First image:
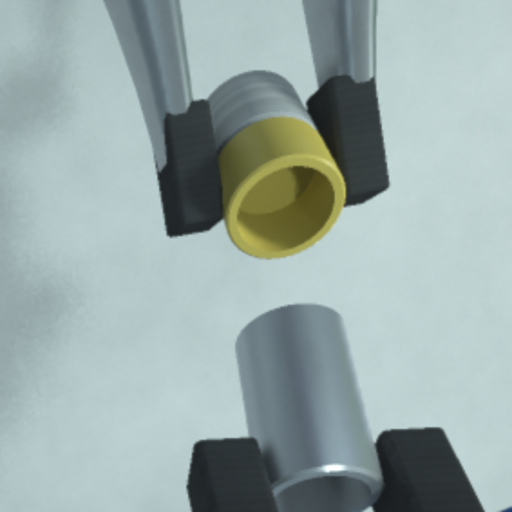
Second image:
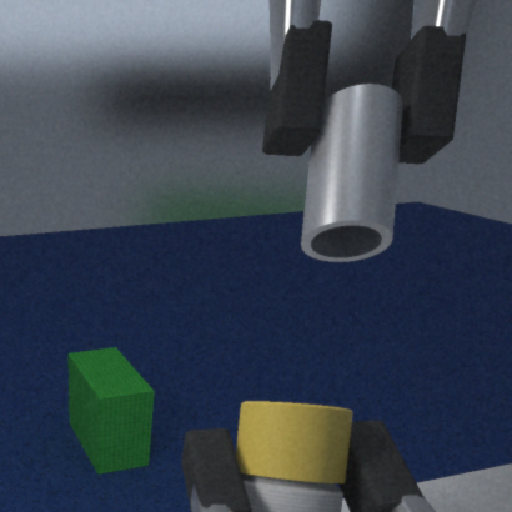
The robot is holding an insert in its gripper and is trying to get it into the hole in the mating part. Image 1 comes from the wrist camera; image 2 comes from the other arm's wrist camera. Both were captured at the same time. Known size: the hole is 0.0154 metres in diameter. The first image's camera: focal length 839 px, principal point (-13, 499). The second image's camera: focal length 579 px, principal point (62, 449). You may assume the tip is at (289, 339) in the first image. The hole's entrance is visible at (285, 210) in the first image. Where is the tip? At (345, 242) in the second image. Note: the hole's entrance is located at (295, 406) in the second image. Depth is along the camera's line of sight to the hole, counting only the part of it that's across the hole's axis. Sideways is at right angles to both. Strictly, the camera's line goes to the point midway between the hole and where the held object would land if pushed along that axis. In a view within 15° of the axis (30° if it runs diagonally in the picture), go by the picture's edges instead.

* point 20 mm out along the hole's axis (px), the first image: (317, 283)
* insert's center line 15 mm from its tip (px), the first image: (306, 427)
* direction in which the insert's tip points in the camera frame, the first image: [0.03, -0.87, 0.49]
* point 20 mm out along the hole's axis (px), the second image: (307, 295)
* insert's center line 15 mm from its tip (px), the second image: (352, 166)
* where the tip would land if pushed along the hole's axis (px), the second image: (326, 409)
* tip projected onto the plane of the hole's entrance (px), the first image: (245, 222)

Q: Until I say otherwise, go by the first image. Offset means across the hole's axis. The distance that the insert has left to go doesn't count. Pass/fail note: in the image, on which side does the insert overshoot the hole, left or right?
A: Left

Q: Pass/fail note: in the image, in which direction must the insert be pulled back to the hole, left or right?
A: Right

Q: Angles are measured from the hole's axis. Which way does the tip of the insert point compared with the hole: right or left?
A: Right

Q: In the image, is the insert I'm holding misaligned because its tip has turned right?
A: Yes

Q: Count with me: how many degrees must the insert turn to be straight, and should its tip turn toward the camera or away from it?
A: 8 degrees, away from the camera.
